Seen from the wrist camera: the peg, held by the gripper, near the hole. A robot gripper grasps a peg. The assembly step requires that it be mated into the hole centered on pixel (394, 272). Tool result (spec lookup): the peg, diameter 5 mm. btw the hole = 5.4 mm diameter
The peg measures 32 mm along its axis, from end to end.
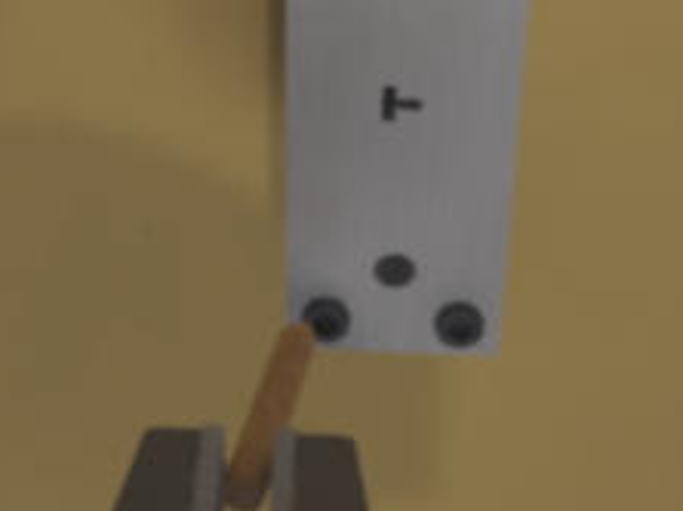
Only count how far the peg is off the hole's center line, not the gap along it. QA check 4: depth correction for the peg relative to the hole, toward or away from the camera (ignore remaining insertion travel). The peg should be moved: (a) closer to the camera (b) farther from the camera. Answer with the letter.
a
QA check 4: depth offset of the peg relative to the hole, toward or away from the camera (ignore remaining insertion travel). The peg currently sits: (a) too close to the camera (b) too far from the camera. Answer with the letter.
b
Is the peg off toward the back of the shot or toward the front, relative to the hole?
Toward the back
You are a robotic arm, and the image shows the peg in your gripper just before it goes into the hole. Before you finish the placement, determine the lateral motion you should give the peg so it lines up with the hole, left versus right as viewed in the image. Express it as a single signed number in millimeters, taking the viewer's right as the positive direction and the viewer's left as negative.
+12.1 mm
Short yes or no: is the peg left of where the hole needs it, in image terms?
Yes
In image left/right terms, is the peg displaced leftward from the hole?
Yes
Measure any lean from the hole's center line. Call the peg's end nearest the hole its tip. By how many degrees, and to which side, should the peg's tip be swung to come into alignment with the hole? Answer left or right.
10.2 degrees, left
